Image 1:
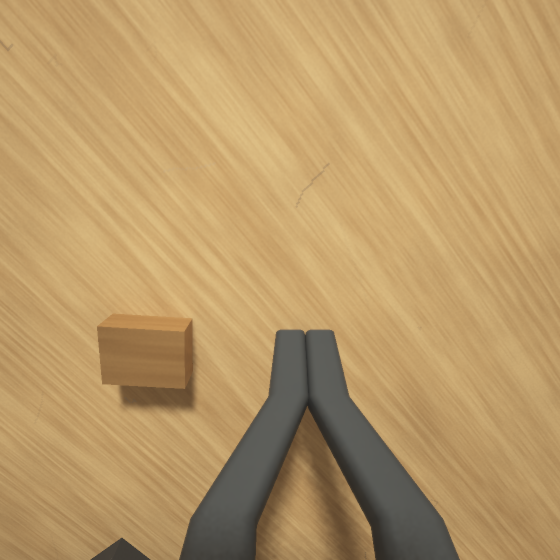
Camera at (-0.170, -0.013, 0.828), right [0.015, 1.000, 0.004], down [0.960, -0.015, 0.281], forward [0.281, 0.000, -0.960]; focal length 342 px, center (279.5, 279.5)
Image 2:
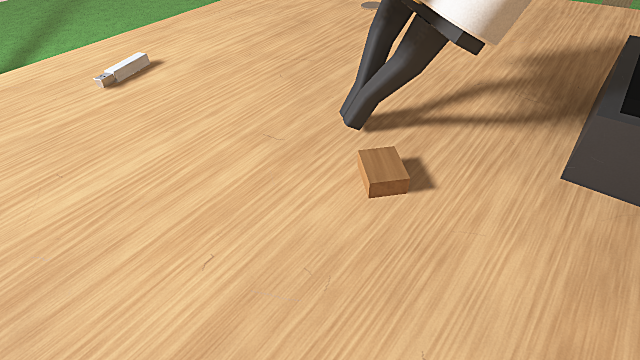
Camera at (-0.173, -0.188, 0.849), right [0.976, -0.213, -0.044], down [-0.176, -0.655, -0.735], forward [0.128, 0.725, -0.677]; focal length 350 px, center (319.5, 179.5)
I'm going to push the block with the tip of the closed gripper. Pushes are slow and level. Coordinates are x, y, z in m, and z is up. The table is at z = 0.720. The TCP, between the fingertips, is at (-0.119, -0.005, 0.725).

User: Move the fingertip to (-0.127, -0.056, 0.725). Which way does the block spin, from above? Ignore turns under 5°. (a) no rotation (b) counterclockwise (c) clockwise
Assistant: b

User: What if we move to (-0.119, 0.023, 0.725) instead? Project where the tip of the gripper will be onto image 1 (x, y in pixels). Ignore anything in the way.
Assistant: (390, 338)

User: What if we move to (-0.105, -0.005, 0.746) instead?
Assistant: (309, 419)

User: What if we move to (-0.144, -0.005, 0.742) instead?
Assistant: (309, 282)
